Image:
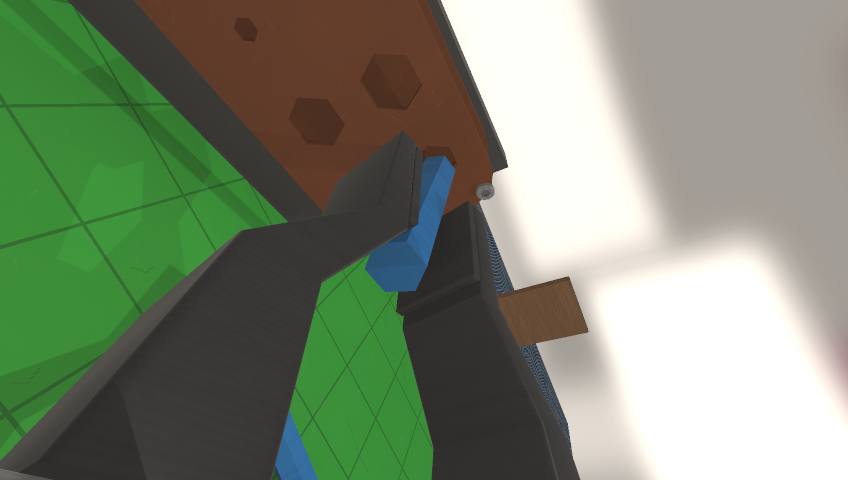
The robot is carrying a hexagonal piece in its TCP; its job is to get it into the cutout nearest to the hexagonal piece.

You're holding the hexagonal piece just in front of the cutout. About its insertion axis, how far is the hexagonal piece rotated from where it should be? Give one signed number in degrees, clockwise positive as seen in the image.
-13°
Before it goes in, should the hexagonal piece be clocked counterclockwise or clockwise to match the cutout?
clockwise
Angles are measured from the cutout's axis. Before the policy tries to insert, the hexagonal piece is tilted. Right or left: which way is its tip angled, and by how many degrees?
Right, 7 degrees
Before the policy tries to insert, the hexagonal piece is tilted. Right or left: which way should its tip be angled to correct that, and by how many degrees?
Left, 7 degrees
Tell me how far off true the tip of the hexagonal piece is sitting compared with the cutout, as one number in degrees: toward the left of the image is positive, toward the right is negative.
-7°
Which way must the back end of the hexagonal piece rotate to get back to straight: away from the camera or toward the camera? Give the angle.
Away from the camera, 18°
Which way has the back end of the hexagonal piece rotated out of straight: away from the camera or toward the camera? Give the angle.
Toward the camera, 18°
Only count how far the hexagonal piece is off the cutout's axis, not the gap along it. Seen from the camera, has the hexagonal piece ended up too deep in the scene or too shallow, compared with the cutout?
Too deep
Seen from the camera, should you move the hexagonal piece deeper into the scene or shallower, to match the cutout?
Shallower
